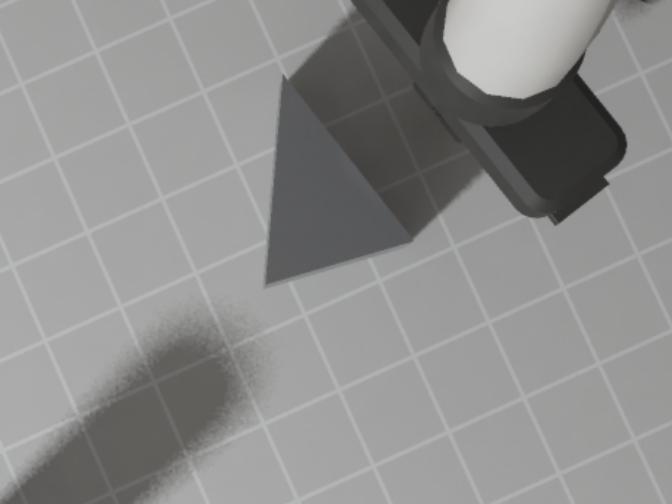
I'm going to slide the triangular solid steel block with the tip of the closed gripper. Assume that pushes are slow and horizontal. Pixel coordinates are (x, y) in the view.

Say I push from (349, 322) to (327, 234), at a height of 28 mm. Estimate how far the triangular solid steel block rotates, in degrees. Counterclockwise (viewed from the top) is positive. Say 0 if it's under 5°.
0

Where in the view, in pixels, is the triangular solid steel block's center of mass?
(317, 204)

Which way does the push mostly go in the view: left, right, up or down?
up
